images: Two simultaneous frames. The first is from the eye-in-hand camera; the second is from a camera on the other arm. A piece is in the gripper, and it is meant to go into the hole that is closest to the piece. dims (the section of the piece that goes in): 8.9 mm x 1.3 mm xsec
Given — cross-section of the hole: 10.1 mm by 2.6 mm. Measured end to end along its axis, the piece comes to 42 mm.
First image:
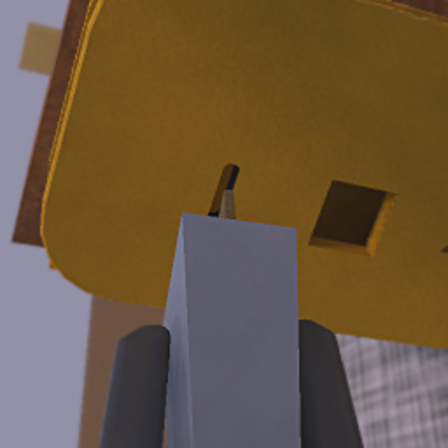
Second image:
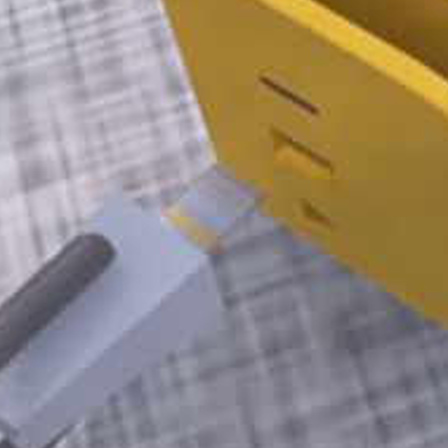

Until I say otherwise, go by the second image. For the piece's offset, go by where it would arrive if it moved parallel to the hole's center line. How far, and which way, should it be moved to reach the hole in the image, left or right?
1.9 mm left
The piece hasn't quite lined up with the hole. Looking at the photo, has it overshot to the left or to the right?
It has overshot to the right.
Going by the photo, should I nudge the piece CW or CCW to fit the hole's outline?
Nudge it 8° CW.
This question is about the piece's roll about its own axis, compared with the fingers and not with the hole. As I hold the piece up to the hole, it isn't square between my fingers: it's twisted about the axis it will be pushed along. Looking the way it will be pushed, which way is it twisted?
Clockwise
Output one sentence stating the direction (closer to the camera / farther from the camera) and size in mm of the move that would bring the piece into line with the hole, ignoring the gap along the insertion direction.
Move it 4.9 mm farther from the camera.
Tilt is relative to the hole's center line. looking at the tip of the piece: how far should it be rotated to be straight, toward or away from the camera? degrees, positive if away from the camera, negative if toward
-6°
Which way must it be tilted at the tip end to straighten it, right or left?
left
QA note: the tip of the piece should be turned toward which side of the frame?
Left
